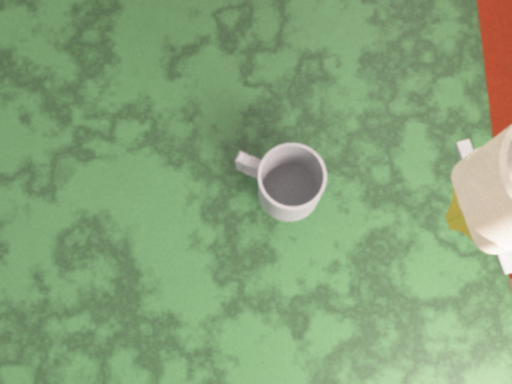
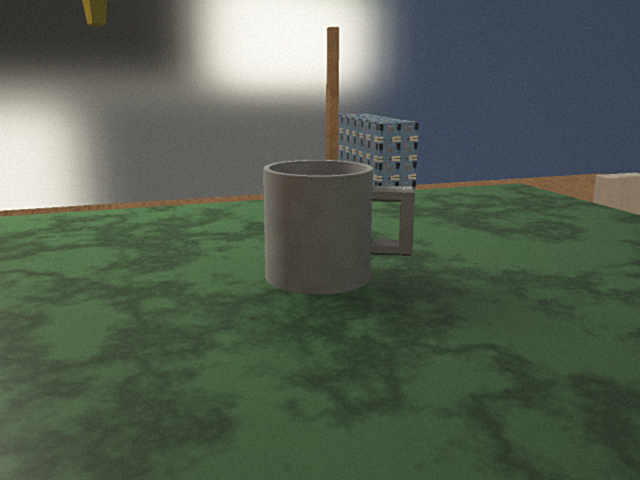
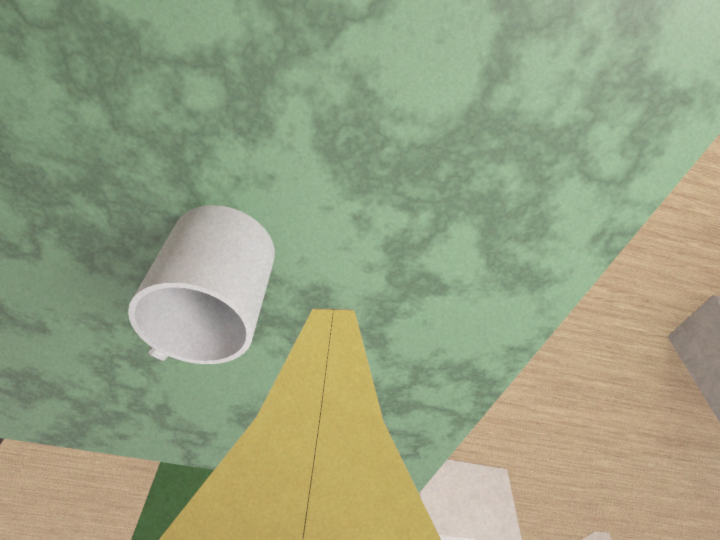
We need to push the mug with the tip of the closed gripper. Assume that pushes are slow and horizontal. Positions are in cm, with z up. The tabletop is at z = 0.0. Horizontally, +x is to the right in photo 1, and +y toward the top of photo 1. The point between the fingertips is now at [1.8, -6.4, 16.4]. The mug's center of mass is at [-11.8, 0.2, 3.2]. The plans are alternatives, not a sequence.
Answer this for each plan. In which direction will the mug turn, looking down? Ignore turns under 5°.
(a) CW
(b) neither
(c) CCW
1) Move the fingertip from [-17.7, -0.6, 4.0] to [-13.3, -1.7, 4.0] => c
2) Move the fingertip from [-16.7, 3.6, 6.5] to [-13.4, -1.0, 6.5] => c
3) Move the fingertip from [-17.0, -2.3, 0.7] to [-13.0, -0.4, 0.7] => b
